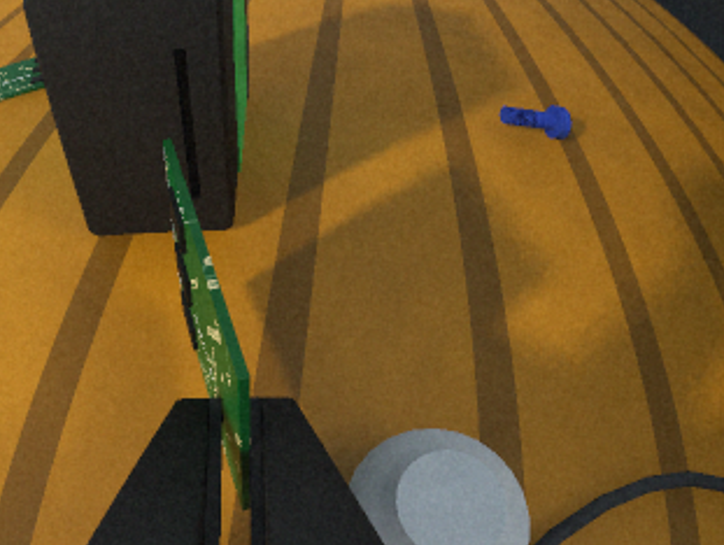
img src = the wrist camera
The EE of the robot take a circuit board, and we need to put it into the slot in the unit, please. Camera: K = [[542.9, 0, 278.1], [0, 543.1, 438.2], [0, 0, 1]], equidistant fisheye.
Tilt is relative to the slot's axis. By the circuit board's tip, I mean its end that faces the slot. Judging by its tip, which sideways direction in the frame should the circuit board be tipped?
Right
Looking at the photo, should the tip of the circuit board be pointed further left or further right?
It should be pointed further right.
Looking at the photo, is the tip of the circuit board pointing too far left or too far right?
It's pointing too far left.
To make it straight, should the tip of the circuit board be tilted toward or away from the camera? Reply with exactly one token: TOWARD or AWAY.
TOWARD
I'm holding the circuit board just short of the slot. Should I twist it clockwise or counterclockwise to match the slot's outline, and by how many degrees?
Counterclockwise, 2 degrees.
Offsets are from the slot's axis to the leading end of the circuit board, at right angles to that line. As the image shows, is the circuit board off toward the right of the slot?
Yes
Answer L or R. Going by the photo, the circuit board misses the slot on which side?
R
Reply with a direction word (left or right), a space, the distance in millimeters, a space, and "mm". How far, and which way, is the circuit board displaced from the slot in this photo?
right 1.7 mm
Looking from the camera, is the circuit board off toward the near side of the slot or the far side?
Far side
